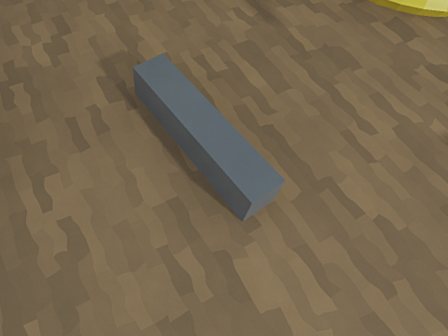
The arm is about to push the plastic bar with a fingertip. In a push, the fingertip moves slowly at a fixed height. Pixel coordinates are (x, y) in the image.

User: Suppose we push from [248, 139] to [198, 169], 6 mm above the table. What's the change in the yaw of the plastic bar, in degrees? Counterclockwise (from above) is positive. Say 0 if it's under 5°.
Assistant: -27
